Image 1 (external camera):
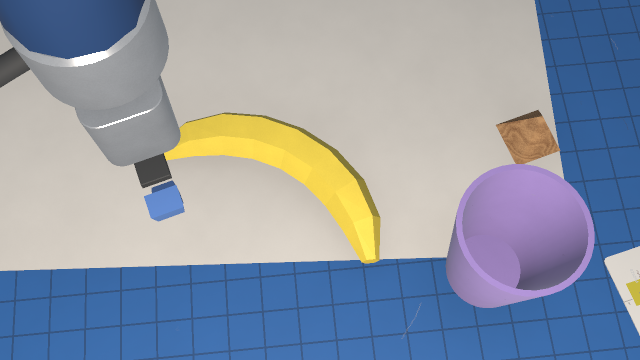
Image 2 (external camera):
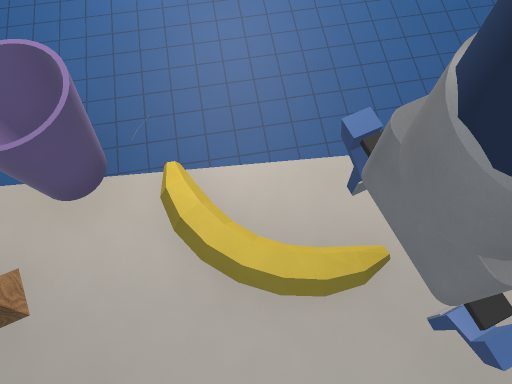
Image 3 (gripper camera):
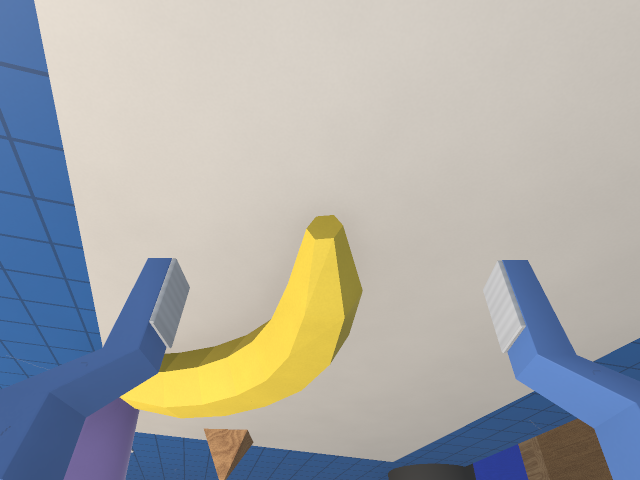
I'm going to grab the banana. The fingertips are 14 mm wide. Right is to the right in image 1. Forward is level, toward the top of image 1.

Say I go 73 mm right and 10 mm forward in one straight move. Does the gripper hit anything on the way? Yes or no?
No
